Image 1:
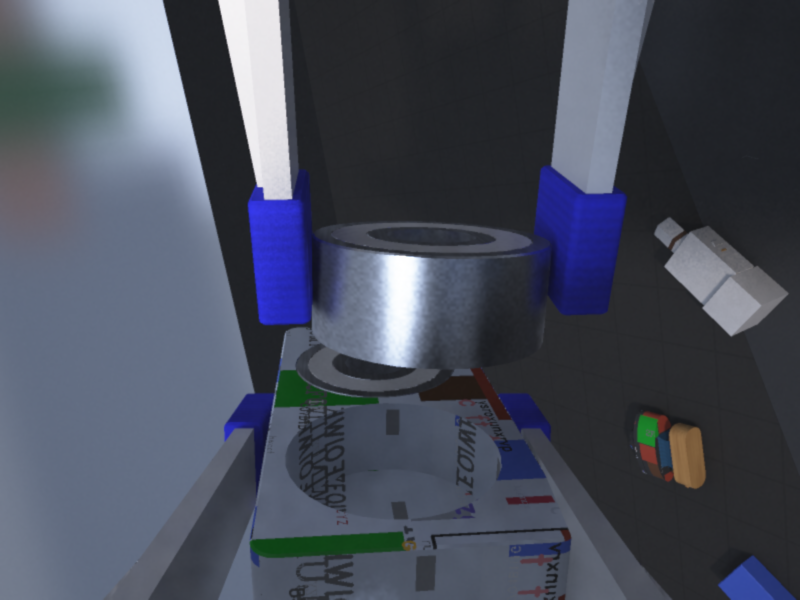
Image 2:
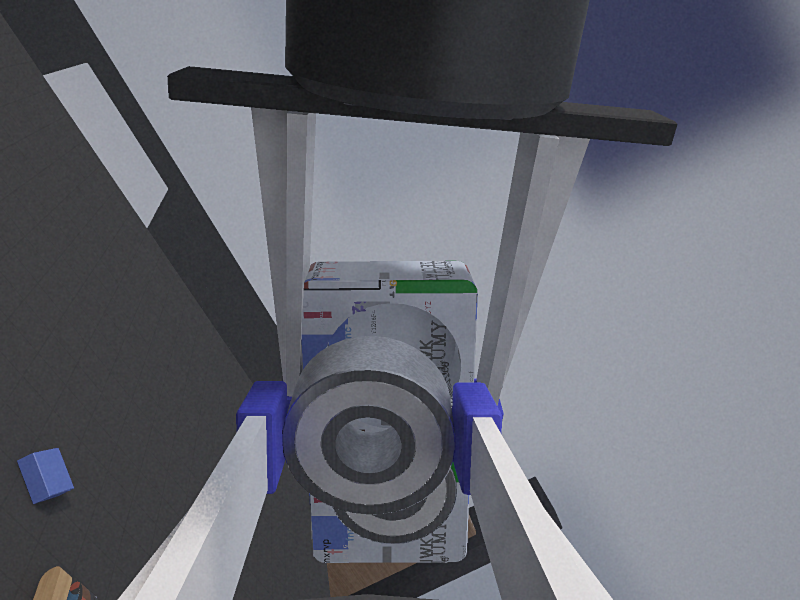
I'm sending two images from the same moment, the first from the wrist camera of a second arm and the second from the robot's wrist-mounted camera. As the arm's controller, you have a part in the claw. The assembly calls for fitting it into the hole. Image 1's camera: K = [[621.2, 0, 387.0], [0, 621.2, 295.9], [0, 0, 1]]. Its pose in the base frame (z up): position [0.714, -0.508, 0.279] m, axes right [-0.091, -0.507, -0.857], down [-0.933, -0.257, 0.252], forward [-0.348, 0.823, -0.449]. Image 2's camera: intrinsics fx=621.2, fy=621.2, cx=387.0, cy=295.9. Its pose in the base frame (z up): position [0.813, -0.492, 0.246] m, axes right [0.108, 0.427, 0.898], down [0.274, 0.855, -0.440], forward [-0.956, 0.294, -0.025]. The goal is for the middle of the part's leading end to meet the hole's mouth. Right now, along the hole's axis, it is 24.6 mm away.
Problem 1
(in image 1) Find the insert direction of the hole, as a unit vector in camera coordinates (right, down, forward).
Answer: [-0.01, 0.96, 0.29]
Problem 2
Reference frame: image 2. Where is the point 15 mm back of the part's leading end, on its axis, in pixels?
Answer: (368, 442)
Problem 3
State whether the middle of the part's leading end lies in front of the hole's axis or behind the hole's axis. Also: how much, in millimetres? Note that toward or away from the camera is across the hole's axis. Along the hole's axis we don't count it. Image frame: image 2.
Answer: in front, 0.9 mm
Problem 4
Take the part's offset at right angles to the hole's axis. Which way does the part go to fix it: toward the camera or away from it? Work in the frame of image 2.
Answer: Away from the camera, 0.9 mm.
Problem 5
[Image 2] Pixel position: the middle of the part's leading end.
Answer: (371, 407)
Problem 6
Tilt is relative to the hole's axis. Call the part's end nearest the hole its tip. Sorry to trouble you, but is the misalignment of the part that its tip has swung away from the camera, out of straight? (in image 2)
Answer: No
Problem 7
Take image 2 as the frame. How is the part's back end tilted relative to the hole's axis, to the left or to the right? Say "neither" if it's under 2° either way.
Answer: neither
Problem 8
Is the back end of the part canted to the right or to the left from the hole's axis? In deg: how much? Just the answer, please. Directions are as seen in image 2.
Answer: left, 1.3°
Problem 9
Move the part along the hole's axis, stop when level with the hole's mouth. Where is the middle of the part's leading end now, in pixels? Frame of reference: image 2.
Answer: (373, 365)
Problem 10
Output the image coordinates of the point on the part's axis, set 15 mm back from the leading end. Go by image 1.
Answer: (430, 244)
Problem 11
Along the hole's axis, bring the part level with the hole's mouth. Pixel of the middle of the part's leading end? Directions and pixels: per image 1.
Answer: (422, 453)
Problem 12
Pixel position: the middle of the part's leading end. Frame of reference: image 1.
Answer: (426, 329)
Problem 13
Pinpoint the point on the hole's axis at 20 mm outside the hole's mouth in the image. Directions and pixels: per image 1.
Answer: (394, 352)
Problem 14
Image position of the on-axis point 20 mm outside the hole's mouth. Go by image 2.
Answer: (392, 401)
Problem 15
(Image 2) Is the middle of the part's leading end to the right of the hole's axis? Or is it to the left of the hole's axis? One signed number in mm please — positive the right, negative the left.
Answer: -5.3
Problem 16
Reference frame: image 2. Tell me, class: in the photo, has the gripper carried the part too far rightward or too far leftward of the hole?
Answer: It has carried it too far leftward.
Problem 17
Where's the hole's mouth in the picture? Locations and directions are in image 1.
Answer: (393, 451)
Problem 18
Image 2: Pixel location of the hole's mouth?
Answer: (392, 368)
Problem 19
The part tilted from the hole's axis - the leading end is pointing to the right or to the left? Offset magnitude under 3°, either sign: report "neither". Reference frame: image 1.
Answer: neither
